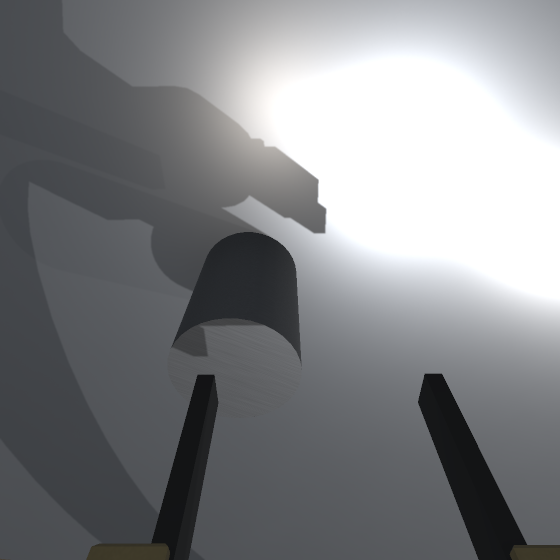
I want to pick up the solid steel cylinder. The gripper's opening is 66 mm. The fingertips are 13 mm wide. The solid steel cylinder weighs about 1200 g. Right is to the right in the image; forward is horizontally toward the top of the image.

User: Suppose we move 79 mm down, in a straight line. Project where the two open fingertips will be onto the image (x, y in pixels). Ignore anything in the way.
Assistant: (240, 270) and (371, 269)

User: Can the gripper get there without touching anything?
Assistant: No.

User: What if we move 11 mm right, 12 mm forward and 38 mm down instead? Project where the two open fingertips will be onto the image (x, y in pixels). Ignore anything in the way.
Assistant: (258, 294) and (424, 292)

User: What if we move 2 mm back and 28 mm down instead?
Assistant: (228, 337) and (396, 336)

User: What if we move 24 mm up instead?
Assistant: (203, 453) and (447, 452)
